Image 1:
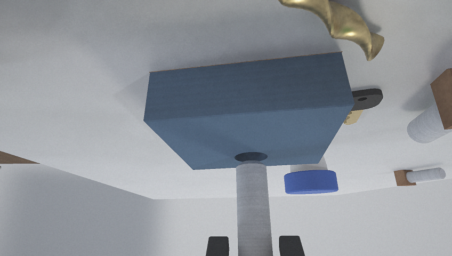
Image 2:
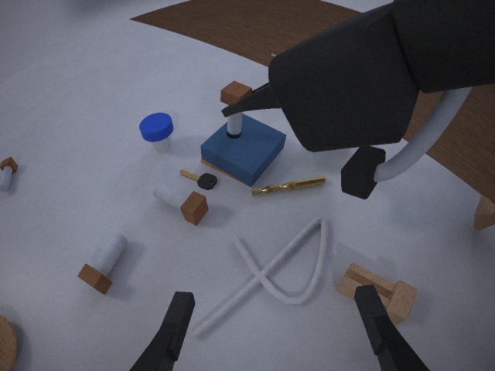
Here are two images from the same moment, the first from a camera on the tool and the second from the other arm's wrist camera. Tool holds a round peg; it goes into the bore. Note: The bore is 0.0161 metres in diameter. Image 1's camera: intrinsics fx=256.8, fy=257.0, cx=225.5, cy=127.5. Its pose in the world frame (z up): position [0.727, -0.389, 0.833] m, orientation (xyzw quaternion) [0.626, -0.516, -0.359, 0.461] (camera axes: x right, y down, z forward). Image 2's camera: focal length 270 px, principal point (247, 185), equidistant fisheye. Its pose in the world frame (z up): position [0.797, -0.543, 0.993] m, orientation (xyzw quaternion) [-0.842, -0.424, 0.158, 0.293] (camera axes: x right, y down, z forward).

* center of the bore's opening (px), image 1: (250, 157)
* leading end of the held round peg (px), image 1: (250, 163)
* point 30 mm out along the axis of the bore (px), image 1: (254, 223)
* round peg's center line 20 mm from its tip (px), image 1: (253, 207)
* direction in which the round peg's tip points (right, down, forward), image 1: [-0.01, -0.91, 0.42]
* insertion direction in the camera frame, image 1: [-0.01, -0.91, 0.42]
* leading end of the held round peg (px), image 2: (234, 131)
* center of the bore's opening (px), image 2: (234, 133)
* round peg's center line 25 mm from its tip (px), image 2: (235, 112)
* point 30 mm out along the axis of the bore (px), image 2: (235, 111)
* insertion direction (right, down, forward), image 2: [-0.07, 0.58, 0.81]
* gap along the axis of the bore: 3.1 mm
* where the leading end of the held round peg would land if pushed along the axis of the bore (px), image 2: (234, 133)
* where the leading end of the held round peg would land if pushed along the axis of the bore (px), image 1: (250, 157)

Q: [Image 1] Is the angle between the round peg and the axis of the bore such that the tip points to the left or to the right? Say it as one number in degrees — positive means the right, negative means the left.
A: 0
